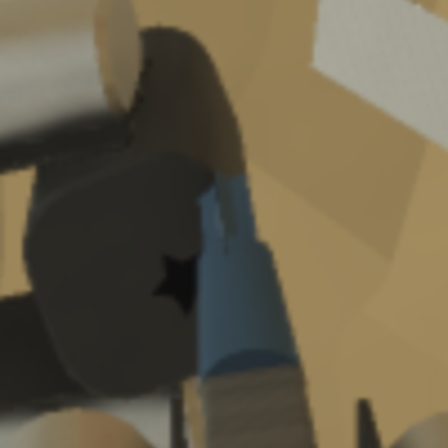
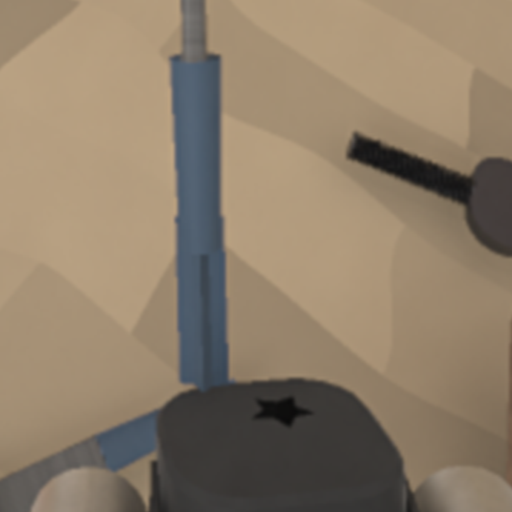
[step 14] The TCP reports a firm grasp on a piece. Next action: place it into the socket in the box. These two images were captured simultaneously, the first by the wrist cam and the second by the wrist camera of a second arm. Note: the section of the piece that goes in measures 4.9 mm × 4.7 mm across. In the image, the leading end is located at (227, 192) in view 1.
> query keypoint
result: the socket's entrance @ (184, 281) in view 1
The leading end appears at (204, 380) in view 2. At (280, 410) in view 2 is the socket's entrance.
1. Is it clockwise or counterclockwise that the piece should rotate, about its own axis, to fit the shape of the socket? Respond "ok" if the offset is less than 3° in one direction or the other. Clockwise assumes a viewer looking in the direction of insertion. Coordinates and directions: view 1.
counterclockwise
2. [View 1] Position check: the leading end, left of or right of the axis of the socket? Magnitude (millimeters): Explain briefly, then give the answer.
Leading end at (227, 192), socket at (184, 281)
Gap along the axis ≈ 0.2 mm
Pushed straight in, it lands at (227, 192)
Its miss has a component of 50.0 px right
Scale that way ≈ 10.91 px/mm
Offset = 50.0 / 10.91 = 4.6 mm
So: right, 4.6 mm
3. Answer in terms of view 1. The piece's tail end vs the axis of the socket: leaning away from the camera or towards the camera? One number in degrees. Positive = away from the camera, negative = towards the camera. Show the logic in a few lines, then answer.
If it were straight, the piece would be seen about 23° from end-on
It's seen about 23° from end-on
Its tail end leans 23 - 23 = 0°
So: 0
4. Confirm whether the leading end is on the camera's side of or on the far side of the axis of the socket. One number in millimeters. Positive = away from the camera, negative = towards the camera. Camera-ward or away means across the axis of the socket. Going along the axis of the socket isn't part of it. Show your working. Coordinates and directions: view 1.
View 1: leading end at (227, 192), socket at (184, 281)
View 2: leading end at (204, 380), socket at (280, 410)
Let g be the gap along the axis, d the offset away from view 1's camera, and s the offset to the right in view 1
s ≈ 4.6 mm
In view 1 it looks -7.0 mm out along the axis: 0.43 g + 0.9 d - 0.03 s = -7.0
In view 2 it looks 2.3 mm out along the axis: 0.9 g - 0.03 d + 0.43 s = 2.3
Solving: g = 0.1 mm, d = -7.7 mm
So: -7.7
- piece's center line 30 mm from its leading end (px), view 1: (251, 375)
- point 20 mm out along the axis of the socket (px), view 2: (272, 189)
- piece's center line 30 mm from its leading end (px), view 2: (195, 72)
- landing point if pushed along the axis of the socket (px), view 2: (204, 382)
